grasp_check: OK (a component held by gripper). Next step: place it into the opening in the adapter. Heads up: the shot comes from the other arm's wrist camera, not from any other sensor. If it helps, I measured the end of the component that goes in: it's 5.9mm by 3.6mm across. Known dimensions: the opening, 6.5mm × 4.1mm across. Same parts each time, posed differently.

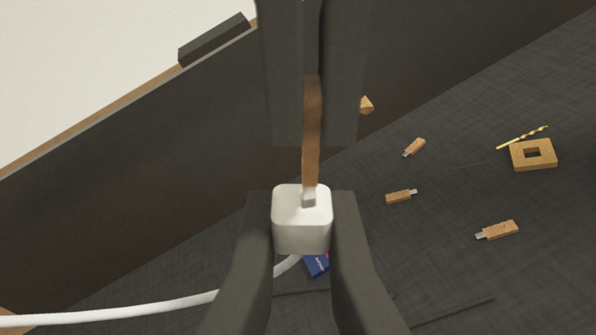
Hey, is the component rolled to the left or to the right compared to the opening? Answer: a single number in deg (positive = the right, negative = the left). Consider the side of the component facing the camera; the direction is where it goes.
0
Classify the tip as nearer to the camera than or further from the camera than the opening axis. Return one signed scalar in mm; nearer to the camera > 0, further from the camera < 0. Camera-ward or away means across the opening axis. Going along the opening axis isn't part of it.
0
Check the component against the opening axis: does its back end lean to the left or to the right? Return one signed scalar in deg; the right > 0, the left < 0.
0
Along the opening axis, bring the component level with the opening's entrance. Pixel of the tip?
[308, 199]

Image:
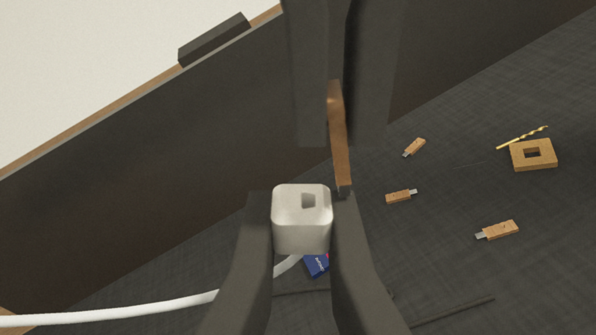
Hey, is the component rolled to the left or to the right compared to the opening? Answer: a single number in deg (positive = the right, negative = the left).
0
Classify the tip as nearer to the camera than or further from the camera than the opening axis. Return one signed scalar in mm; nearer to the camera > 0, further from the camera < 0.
-4
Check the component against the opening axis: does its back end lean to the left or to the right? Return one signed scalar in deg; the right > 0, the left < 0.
-9
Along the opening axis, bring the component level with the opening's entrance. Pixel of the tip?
[344, 192]

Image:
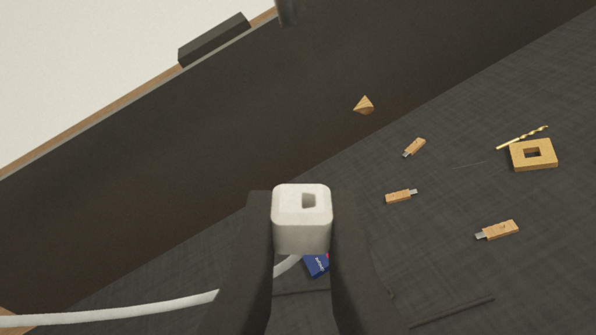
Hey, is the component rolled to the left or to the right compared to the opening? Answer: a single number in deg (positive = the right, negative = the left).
-24
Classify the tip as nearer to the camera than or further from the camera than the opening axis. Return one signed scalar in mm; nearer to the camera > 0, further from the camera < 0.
1
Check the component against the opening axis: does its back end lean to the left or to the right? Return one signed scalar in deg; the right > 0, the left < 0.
-15
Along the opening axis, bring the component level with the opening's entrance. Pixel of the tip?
[296, 202]

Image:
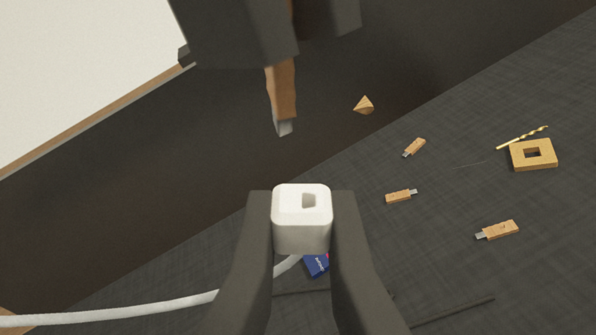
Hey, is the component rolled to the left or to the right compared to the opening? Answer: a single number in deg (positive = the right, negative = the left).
15
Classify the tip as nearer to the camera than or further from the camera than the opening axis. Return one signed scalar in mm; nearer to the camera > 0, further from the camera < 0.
2
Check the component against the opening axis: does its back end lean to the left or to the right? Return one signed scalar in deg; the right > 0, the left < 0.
-2
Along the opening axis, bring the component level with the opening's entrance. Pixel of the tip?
[285, 205]

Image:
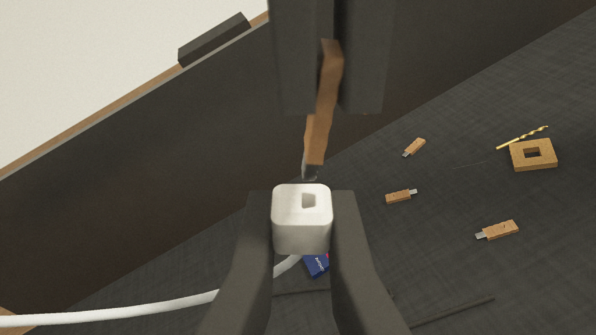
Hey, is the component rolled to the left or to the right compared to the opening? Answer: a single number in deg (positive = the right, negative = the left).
1
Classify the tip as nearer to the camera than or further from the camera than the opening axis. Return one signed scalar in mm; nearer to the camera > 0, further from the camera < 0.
2
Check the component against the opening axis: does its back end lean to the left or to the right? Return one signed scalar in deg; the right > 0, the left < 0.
7
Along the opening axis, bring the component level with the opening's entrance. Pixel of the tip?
[307, 206]

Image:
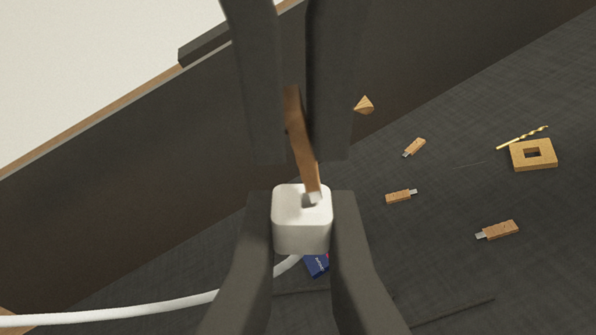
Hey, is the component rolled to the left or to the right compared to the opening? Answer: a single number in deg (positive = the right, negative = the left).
3
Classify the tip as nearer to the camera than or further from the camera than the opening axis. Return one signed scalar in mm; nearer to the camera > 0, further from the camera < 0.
0
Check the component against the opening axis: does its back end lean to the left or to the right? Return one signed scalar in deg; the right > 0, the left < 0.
-11
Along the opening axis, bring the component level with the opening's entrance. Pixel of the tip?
[316, 199]

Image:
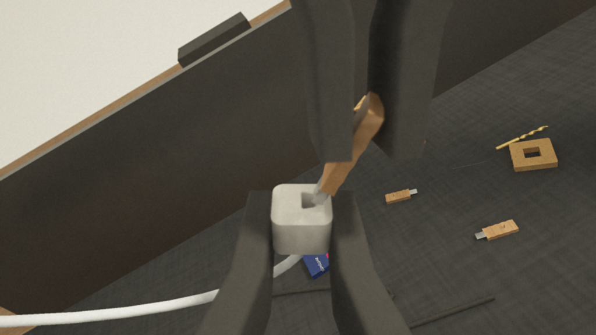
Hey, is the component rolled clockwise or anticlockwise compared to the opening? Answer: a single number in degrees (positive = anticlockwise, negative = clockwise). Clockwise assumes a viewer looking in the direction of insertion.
-11
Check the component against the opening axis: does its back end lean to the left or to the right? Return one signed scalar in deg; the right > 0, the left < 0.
21
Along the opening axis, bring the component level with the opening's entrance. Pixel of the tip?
[317, 199]

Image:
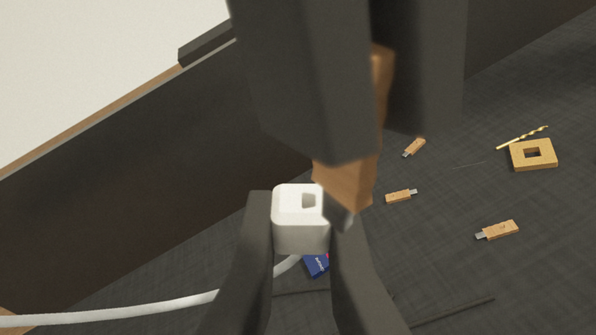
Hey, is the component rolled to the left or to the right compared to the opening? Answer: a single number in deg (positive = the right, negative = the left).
38
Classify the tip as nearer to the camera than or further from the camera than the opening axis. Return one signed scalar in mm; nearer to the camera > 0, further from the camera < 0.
26
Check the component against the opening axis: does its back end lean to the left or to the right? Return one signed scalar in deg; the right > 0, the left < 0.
-1
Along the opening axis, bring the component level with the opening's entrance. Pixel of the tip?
[330, 286]
